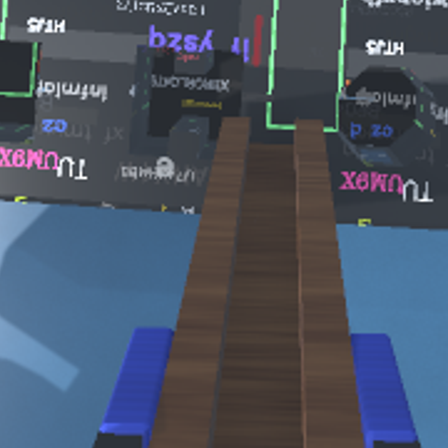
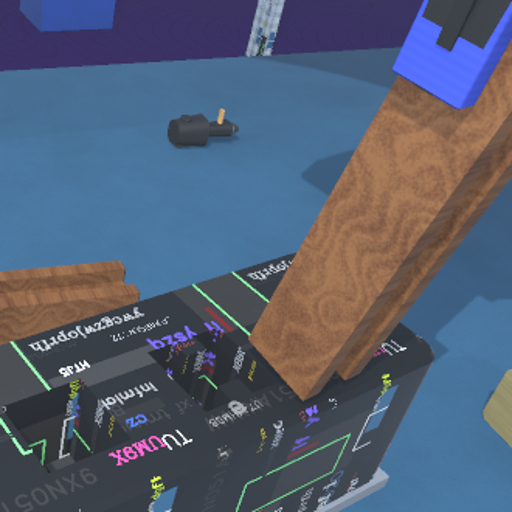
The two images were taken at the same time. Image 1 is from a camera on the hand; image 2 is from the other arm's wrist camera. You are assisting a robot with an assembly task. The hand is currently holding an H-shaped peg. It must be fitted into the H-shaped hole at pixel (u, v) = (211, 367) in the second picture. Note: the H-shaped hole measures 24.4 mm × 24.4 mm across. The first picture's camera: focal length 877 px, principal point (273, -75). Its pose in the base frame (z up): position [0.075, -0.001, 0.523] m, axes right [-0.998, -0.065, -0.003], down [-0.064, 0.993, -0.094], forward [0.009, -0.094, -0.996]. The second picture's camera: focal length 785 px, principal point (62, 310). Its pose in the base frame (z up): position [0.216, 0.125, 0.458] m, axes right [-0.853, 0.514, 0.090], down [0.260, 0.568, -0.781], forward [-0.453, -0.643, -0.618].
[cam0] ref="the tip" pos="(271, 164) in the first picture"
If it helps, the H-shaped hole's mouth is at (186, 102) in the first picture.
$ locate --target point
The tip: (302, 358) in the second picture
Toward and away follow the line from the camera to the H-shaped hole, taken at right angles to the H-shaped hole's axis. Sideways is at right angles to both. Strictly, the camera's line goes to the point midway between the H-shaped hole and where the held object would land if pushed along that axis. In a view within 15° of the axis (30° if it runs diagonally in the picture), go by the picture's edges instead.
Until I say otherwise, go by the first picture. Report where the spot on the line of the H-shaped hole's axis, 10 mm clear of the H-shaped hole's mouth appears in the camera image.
(182, 107)
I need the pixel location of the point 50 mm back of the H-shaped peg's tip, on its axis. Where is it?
(266, 278)
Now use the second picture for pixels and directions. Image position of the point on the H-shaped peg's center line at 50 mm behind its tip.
(398, 215)
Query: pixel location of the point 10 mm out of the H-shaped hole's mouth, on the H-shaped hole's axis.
(220, 338)
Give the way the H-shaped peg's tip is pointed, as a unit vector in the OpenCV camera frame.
[-0.19, 0.66, 0.73]
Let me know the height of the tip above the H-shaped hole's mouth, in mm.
4.7 mm
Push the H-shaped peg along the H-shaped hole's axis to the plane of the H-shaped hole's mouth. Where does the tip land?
(297, 371)
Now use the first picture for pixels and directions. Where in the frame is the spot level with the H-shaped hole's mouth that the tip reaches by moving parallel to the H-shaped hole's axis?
(271, 160)
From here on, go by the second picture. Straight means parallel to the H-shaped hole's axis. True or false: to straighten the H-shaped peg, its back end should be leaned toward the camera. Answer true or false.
false
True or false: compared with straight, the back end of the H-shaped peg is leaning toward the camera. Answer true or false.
true
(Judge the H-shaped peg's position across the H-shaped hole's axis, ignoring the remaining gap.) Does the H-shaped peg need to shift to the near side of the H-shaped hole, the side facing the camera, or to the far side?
near
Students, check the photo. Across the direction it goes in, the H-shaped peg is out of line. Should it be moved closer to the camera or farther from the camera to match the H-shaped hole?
Closer
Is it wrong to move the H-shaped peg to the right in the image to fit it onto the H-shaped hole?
Yes
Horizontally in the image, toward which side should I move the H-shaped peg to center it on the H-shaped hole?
The left.
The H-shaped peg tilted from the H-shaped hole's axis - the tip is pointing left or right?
Left
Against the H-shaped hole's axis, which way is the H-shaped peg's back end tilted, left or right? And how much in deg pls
Right, 9°
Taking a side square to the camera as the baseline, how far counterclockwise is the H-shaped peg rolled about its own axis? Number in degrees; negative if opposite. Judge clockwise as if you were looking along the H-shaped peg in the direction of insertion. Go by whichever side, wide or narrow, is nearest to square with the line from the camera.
-23
